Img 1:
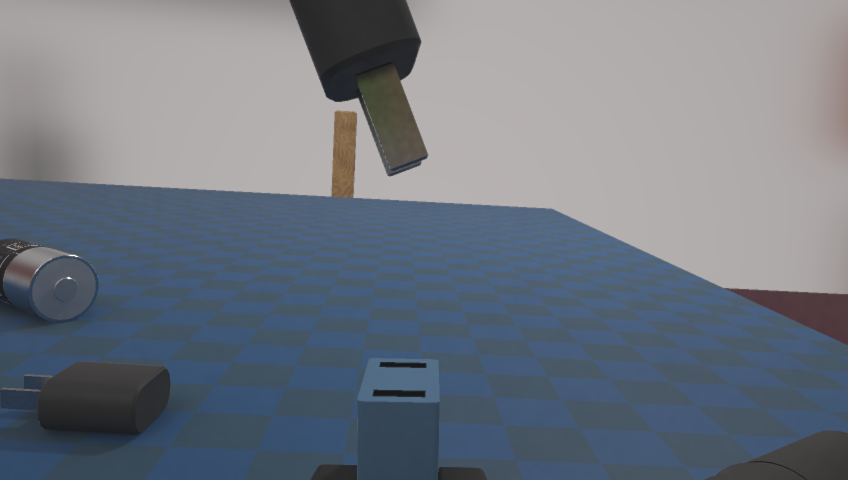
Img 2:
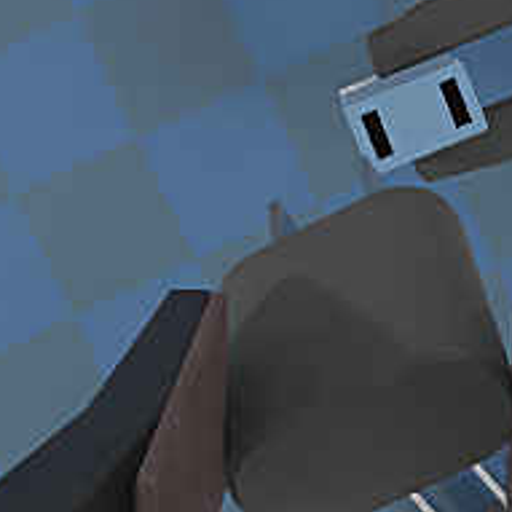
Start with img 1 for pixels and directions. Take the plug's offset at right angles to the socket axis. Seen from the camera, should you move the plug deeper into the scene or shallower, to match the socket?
Shallower
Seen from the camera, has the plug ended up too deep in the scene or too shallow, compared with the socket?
Too deep
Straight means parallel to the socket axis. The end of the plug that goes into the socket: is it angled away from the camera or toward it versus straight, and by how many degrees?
Toward the camera, 5°
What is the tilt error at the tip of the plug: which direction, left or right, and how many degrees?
Right, 22°
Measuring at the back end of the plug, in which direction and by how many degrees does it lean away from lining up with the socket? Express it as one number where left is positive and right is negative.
+22°
